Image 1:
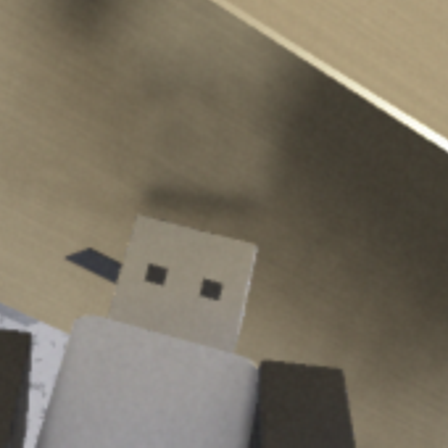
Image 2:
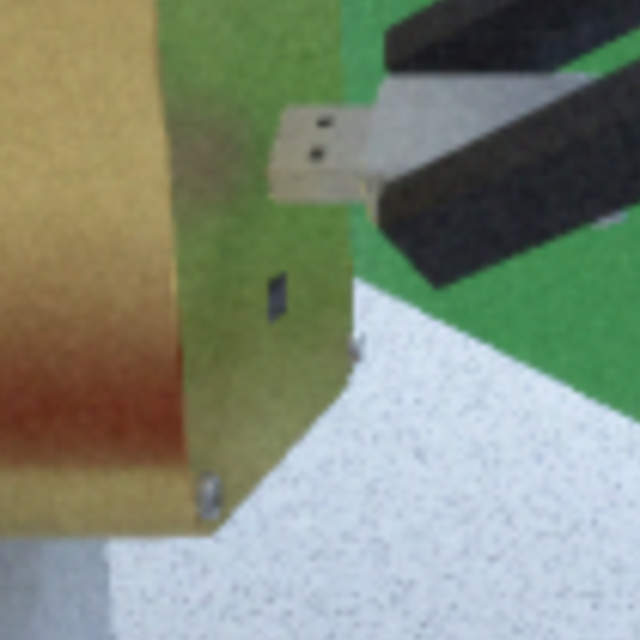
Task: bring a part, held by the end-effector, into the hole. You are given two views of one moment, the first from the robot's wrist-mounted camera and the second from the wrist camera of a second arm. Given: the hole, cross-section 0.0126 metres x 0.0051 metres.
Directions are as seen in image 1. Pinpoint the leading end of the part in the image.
(195, 239)
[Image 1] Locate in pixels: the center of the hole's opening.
(121, 275)
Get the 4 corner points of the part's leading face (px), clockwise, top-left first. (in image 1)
(137, 211), (258, 243), (252, 266), (135, 234)
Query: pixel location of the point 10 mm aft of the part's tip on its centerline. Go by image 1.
(171, 336)
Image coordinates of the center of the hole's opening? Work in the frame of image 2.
(277, 297)
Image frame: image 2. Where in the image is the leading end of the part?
(278, 153)
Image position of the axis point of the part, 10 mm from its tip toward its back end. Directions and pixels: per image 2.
(361, 152)
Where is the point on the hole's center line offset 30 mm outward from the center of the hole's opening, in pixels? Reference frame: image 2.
(523, 294)
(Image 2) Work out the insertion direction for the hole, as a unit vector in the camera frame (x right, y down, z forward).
[-1.00, 0.00, 0.08]
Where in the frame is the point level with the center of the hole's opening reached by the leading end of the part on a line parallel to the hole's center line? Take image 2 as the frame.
(262, 153)
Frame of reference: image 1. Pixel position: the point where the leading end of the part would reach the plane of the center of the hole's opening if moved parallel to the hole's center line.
(197, 221)
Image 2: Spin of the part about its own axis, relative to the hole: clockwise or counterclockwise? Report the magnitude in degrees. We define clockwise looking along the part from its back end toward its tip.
37° counterclockwise
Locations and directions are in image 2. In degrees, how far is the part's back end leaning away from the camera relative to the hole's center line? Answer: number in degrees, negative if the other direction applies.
-6
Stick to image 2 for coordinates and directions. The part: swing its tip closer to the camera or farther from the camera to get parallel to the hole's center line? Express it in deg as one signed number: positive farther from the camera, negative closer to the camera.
-6
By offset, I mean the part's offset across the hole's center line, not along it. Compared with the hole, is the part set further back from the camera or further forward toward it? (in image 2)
Further forward
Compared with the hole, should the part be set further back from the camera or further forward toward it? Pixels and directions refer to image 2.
Further back
